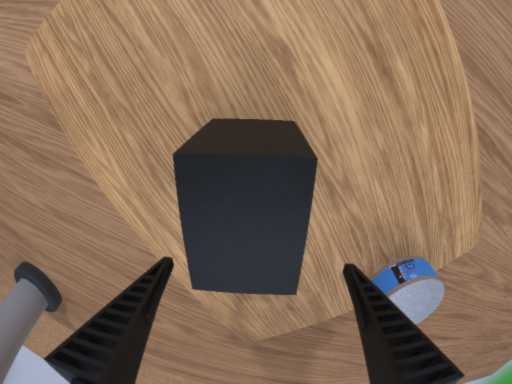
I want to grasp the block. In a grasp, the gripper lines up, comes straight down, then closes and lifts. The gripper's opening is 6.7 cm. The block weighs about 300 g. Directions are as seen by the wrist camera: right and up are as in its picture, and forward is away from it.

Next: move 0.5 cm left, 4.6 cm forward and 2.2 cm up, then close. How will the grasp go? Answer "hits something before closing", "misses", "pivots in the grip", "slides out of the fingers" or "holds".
holds

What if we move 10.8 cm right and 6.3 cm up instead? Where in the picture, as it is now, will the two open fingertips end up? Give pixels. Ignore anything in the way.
(421, 112) and (503, 133)
